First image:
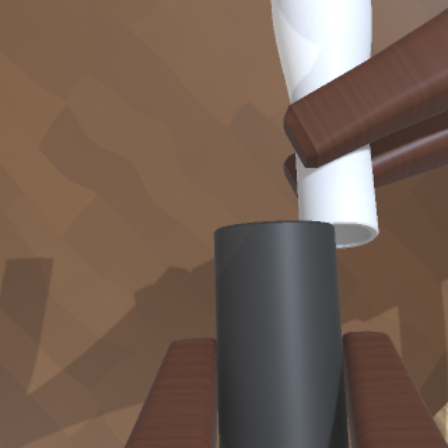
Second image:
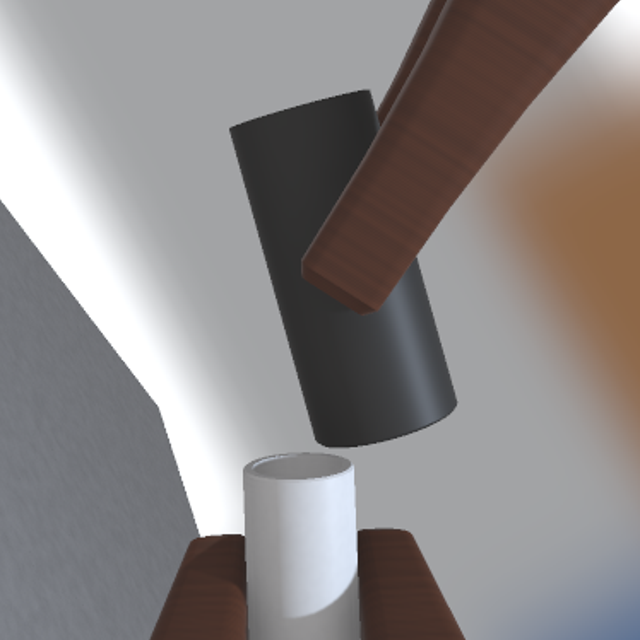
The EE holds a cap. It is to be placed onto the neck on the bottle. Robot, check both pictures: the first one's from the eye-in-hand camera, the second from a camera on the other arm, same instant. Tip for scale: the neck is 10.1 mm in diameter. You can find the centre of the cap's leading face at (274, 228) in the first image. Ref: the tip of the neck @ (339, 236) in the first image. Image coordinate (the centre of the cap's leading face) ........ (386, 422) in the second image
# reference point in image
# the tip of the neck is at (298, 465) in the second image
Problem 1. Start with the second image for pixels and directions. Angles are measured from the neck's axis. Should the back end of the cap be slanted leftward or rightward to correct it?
It should be slanted rightward.

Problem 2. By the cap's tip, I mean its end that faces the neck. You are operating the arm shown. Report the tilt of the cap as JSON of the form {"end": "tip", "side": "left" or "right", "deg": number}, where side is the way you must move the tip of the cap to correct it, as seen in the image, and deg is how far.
{"end": "tip", "side": "left", "deg": 13}

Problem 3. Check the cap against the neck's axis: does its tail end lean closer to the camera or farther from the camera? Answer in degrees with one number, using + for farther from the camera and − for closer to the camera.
-1

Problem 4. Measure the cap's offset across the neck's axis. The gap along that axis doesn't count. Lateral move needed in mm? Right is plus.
-8.5 mm

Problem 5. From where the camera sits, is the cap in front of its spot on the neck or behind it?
behind

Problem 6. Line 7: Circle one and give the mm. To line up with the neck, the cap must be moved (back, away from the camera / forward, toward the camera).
Forward, toward the camera, 8.7 mm
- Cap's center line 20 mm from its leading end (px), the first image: (282, 408)
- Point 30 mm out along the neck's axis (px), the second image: (285, 135)
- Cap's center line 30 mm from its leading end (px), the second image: (304, 128)
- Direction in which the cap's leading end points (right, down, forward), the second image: [0.27, 0.96, -0.02]
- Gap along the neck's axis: 0.18 cm
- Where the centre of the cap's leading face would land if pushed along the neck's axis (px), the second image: (387, 440)
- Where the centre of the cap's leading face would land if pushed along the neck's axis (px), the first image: (273, 214)
